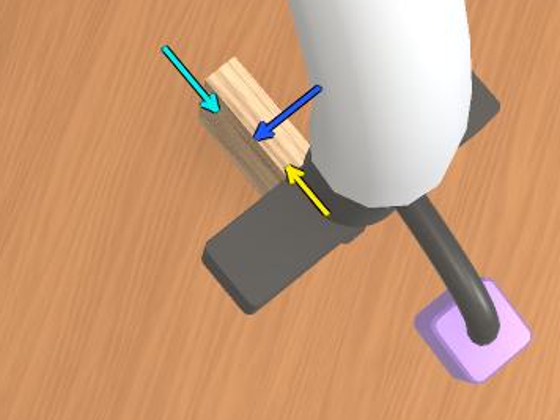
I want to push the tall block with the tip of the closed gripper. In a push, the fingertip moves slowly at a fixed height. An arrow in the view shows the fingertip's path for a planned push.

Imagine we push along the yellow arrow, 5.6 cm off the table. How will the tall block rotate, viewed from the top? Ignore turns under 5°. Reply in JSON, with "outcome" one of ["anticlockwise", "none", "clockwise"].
{"outcome": "none"}
